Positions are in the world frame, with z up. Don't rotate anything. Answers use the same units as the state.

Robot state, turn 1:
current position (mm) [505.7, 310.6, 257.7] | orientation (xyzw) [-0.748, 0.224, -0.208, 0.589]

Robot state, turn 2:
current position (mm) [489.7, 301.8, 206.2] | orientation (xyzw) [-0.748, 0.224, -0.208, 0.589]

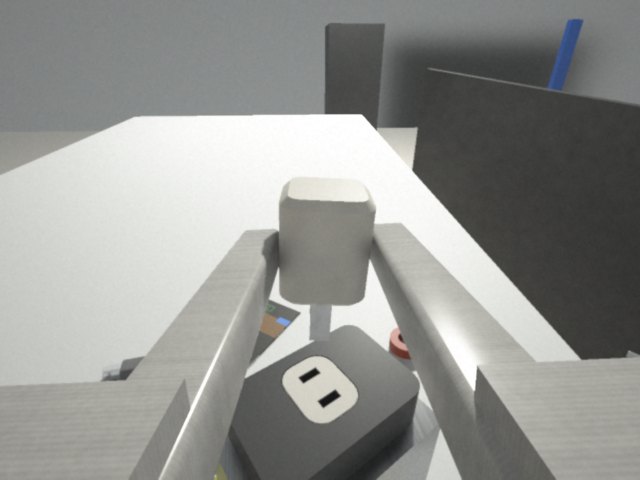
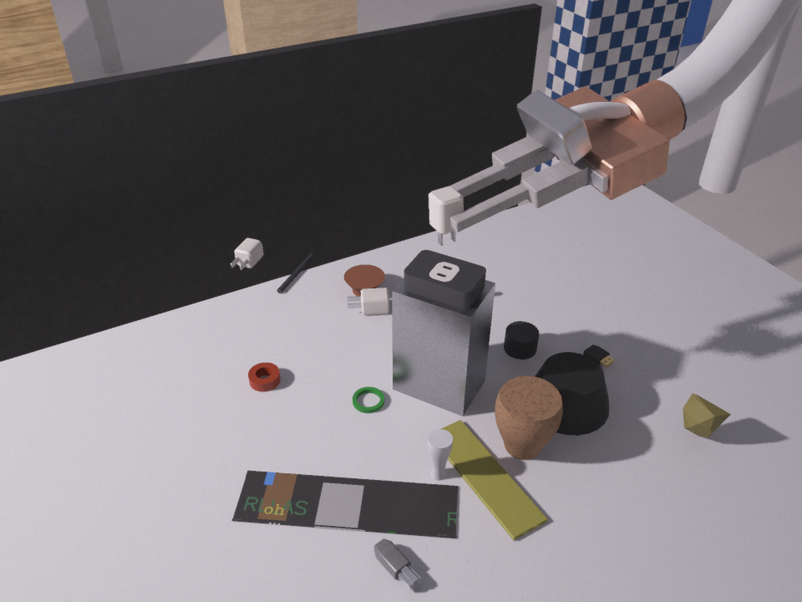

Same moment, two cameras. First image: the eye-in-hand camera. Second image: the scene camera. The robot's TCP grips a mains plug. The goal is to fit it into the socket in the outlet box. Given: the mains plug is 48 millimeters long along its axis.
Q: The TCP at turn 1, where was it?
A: [505.7, 310.6, 257.7]
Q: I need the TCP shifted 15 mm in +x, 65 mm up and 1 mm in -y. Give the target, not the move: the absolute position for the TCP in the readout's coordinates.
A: [504.7, 300.8, 271.2]
